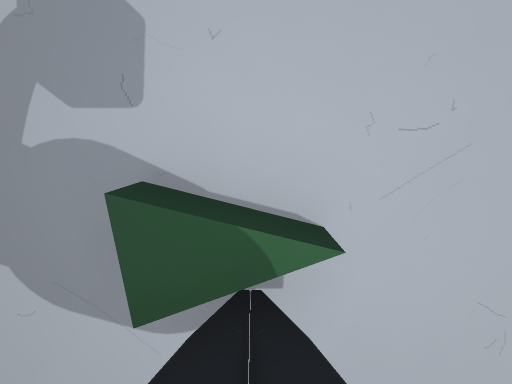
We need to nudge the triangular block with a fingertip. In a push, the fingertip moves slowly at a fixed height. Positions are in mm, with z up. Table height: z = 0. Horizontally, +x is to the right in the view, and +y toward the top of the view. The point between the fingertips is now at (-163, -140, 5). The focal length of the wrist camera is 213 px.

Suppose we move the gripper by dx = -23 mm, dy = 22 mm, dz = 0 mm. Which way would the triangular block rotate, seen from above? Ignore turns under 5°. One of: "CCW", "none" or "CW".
CW

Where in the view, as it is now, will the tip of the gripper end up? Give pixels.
(198, 256)

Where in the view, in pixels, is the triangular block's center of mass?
(203, 245)

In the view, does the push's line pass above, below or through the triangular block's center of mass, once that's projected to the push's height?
Below it
